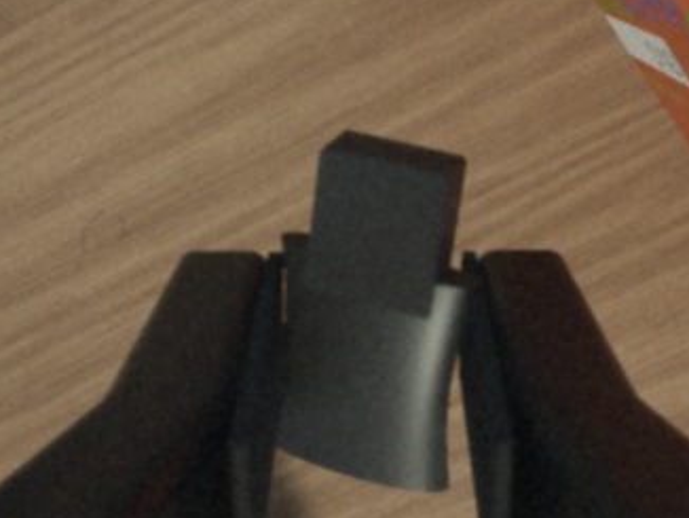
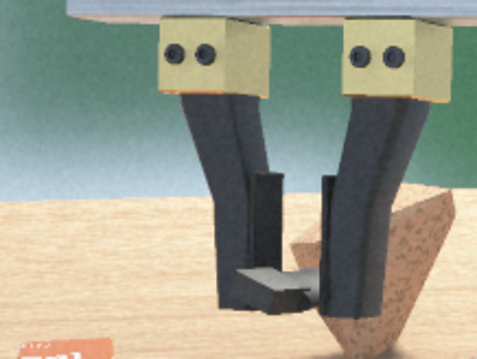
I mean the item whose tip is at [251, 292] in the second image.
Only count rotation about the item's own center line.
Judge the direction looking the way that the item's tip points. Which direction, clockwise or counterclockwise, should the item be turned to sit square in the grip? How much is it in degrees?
clockwise, 19°

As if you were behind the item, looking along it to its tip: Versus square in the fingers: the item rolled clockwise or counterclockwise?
counterclockwise

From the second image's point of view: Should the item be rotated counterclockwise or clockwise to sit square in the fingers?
counterclockwise

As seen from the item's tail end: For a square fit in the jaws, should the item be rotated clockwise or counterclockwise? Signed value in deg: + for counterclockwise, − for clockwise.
-19
